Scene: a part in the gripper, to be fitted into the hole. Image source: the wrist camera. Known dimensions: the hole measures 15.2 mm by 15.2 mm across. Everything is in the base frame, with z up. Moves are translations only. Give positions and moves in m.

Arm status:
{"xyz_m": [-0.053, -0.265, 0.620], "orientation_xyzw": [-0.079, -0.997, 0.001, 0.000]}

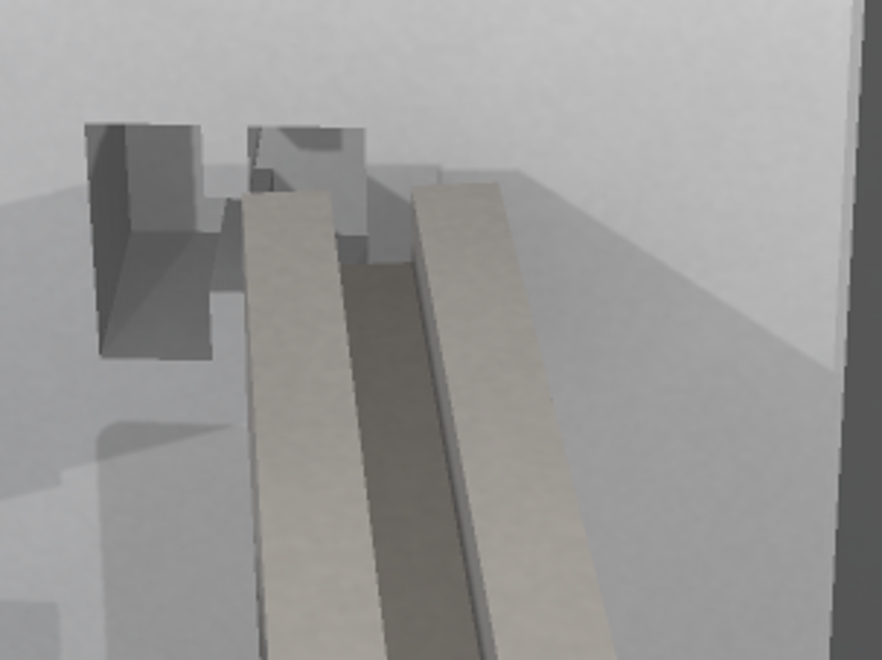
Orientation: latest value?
[-0.079, -0.997, 0.001, 0.000]

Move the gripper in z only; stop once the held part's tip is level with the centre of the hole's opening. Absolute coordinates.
[-0.053, -0.265, 0.616]

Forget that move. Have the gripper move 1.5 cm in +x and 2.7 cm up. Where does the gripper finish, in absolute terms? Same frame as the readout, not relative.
[-0.038, -0.265, 0.647]
